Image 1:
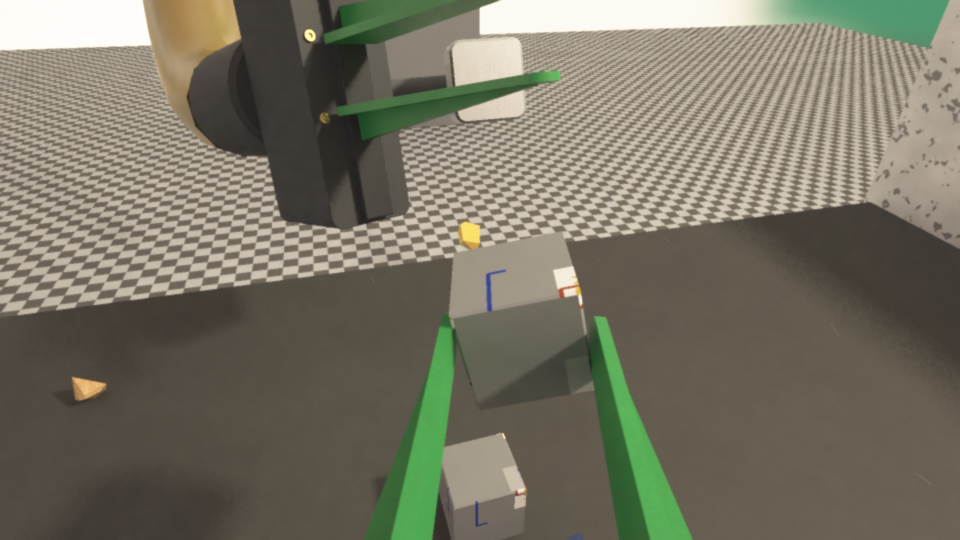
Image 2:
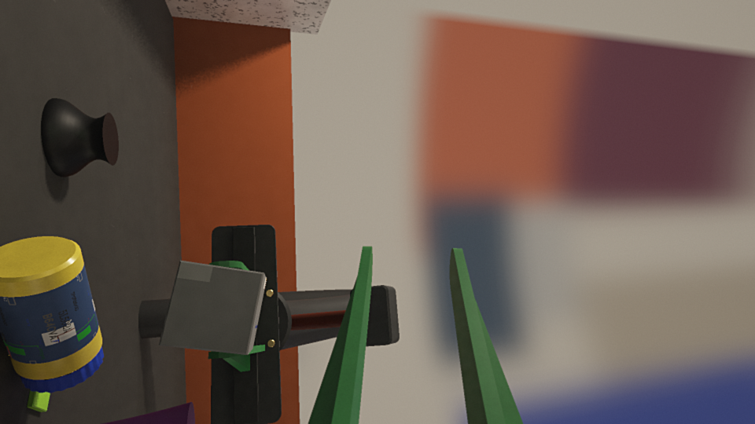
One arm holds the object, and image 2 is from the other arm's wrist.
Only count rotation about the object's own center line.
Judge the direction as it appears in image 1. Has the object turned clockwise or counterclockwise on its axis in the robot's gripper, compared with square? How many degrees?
13 degrees counterclockwise
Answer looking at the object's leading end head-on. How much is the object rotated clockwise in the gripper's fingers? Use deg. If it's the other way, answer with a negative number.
13
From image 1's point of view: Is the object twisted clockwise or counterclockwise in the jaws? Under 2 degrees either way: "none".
Counterclockwise
